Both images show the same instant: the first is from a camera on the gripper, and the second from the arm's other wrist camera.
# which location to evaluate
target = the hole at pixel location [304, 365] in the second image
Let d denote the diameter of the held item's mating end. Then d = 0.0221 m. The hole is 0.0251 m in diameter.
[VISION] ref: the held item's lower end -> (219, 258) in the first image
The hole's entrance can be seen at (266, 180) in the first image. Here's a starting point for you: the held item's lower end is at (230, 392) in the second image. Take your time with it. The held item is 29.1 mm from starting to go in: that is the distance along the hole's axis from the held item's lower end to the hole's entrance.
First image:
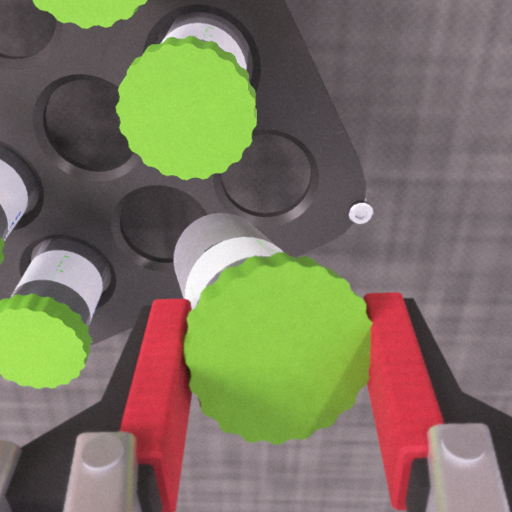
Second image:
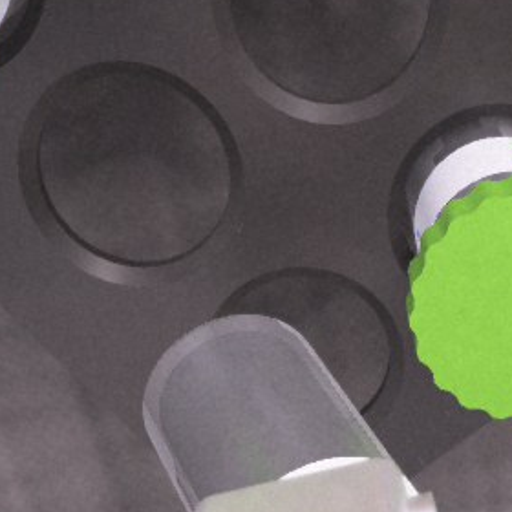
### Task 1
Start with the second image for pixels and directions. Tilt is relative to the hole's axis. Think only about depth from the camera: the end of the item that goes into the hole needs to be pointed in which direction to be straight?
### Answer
Away from the camera
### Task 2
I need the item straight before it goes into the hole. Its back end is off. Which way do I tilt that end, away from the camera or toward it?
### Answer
Toward the camera.
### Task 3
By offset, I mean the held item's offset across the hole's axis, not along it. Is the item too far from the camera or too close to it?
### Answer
Too close to the camera, by 9 mm.
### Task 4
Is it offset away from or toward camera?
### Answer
Toward
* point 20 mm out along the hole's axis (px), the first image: (266, 216)
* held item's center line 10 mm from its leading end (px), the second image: (259, 439)
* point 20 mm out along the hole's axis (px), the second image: (304, 428)
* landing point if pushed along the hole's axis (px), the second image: (241, 301)
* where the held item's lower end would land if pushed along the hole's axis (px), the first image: (226, 201)
